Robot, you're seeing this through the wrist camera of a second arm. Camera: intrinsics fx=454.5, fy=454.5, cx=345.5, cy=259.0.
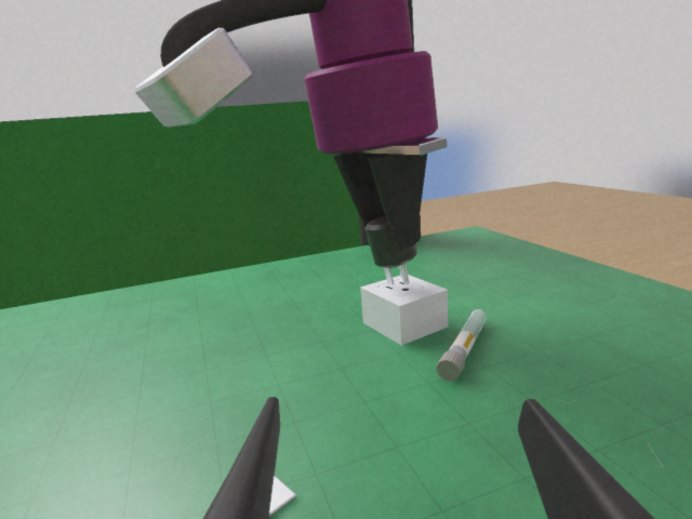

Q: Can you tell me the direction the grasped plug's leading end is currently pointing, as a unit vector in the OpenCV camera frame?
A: [0.26, 0.92, 0.28]
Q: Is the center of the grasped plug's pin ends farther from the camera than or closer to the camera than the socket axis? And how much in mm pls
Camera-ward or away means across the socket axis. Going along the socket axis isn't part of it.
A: Unclear from this view: somewhere between 8.0 mm closer and 2.0 mm farther. A closer look or another angle would help.
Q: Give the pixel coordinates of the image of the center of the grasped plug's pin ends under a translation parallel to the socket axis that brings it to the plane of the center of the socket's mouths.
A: (402, 286)
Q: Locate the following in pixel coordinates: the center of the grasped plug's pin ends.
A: (402, 282)
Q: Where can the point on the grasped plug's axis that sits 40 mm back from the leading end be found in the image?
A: (389, 231)
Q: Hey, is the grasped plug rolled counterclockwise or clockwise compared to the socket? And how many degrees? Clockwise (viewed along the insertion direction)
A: 0°
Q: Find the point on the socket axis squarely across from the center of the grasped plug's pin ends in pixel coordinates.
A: (400, 282)
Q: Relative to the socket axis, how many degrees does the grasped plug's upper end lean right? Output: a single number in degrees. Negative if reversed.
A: -11
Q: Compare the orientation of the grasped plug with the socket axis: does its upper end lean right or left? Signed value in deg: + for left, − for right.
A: 11
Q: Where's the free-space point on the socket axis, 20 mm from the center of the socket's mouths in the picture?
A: (399, 261)
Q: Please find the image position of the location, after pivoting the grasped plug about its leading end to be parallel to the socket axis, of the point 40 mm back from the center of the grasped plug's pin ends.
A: (399, 229)
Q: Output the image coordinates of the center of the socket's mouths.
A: (400, 287)
